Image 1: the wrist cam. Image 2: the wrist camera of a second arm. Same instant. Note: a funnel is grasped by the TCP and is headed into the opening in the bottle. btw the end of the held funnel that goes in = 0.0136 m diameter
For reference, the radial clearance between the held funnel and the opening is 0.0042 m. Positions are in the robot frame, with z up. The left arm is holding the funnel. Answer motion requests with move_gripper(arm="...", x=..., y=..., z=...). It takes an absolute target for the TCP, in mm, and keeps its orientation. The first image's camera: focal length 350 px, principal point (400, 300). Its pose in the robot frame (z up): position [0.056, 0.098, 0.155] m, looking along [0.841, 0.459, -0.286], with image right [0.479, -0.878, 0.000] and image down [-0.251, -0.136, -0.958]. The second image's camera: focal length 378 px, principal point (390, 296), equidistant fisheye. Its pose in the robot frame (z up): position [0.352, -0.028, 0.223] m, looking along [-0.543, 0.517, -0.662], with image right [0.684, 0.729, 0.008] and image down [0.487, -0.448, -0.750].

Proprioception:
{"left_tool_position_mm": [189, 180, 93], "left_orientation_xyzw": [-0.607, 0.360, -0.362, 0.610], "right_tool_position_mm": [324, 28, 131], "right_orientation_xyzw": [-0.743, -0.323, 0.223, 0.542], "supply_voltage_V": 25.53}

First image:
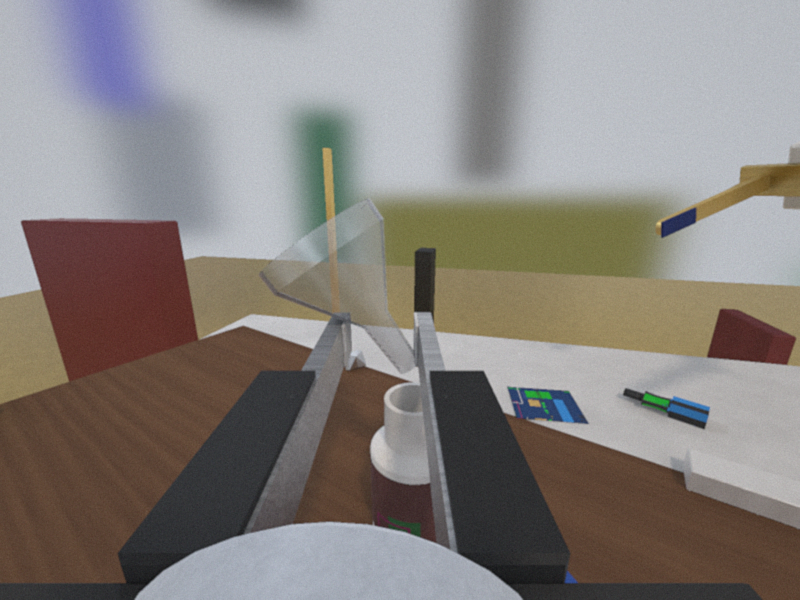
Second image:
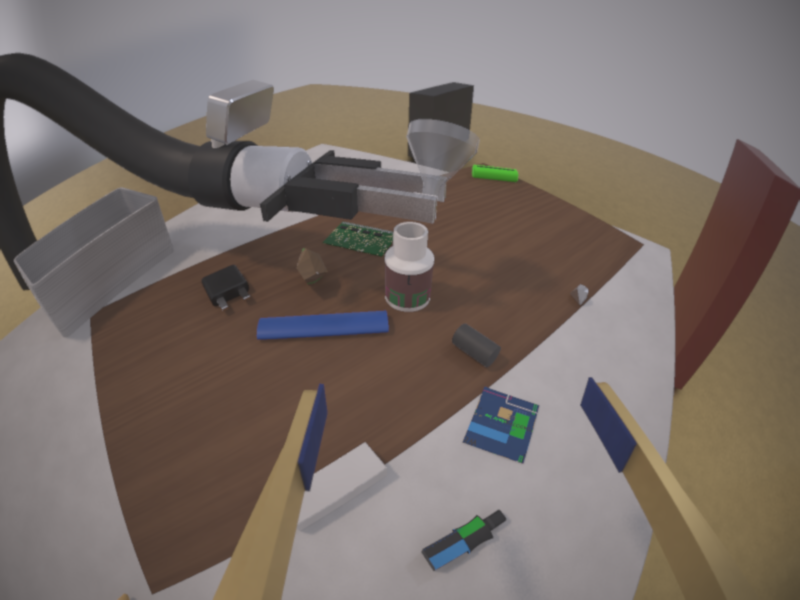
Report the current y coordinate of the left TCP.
180
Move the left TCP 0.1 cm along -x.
move_gripper(arm="left", x=188, y=180, z=93)
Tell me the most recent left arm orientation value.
[-0.607, 0.360, -0.362, 0.610]
